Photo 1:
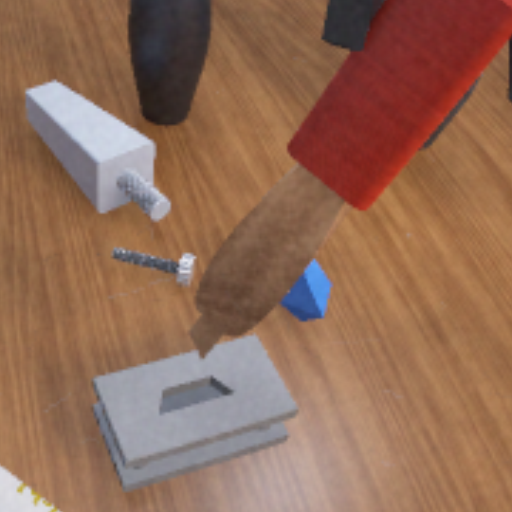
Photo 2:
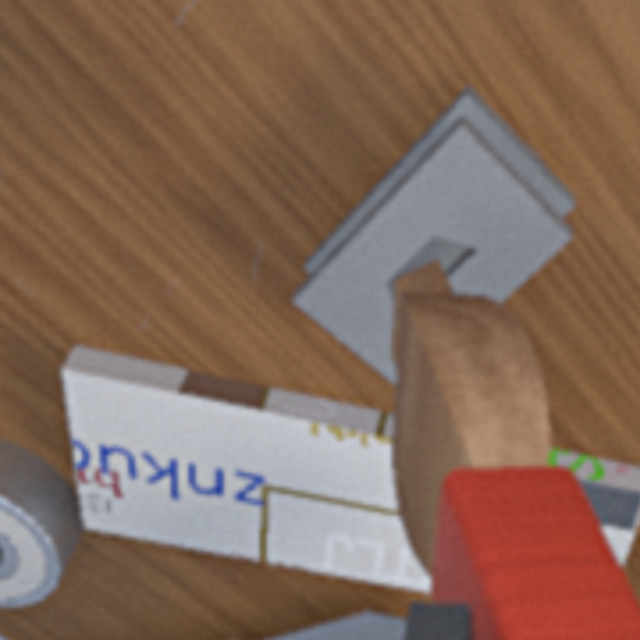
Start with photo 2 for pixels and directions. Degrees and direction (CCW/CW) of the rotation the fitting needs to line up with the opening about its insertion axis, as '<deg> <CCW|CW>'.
35 CW
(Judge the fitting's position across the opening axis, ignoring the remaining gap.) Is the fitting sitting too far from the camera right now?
No
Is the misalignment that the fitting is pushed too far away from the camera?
No
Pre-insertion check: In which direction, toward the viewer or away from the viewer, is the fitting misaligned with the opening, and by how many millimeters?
Toward the viewer, 4 mm
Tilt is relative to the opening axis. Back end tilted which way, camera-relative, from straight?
Toward the camera.
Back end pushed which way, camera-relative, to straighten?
Away from the camera.
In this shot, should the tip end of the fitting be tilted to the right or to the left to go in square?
It should be tilted to the right.
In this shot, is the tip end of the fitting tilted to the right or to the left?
It's tilted to the left.
